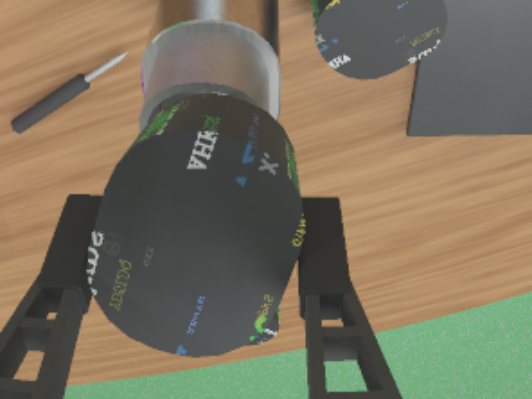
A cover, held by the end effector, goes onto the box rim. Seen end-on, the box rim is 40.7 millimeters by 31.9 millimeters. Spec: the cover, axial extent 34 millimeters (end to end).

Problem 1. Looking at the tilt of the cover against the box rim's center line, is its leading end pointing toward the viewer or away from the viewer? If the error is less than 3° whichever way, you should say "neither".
Away
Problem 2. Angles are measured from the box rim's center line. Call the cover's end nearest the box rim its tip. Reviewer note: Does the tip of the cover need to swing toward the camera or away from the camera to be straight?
The tip needs to swing 26° toward the camera.
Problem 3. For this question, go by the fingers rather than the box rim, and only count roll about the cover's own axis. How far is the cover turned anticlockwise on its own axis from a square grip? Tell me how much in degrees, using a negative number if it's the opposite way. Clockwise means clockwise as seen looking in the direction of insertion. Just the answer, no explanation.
-19
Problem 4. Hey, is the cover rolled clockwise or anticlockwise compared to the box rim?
Clockwise
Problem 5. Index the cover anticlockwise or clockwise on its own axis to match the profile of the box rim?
Anticlockwise
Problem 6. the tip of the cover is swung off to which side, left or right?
right
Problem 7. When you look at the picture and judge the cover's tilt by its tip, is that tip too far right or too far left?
The tip is too far right.
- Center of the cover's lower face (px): (208, 191)
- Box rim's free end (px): (205, 149)
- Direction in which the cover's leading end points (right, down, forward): [0.00, -0.21, 0.98]
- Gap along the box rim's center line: 16.2 mm
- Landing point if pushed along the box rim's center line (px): (212, 144)
